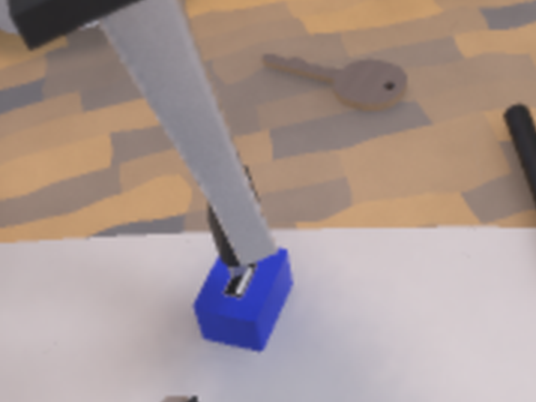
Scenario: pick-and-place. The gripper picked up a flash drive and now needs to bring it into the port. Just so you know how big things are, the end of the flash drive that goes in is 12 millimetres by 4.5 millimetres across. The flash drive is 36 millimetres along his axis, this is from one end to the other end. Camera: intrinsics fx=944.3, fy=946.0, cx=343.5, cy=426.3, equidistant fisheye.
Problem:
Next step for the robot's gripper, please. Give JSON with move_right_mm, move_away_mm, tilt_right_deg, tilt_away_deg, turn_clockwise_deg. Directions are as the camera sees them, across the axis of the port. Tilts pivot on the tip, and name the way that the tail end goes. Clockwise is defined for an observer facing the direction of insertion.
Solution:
{"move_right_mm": 0.7, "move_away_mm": 3.4, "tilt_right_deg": -6, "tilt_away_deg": 20, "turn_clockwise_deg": 37}
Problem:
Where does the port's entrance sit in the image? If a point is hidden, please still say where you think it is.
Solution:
(240, 278)
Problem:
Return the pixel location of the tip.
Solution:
(232, 255)
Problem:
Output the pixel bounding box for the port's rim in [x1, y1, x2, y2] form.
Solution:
[224, 259, 257, 297]
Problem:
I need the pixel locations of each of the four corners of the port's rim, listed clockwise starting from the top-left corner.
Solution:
(240, 259), (257, 263), (241, 297), (224, 293)
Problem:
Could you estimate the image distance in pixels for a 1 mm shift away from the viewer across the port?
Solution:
2.7
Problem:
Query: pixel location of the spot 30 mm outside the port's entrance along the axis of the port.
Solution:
(223, 202)
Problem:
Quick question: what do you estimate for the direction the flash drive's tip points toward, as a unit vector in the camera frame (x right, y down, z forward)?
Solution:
[-0.12, 0.23, 0.97]
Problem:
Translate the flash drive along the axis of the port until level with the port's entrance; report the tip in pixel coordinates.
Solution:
(240, 288)
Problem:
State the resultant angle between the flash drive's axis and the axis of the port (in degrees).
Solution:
20
